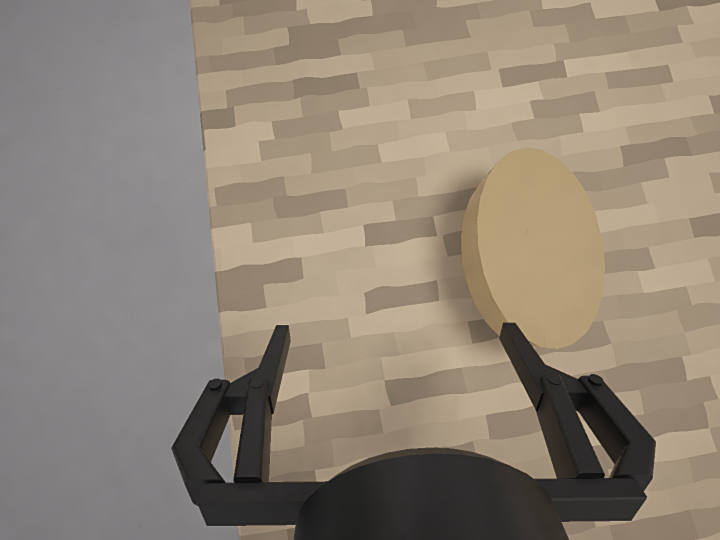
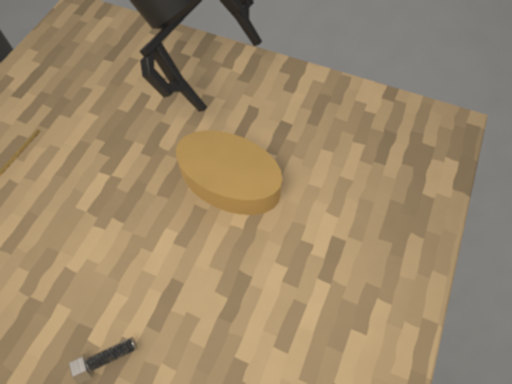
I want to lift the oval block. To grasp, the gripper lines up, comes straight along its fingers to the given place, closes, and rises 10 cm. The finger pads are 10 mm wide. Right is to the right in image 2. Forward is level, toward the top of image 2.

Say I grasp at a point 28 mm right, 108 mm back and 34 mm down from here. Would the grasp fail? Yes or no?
No
